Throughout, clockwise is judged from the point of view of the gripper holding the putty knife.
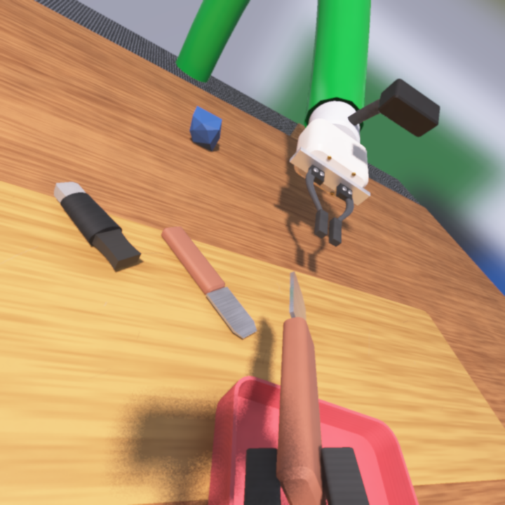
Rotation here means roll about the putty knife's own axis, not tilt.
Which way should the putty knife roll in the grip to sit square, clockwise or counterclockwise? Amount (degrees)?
clockwise, 16 deg
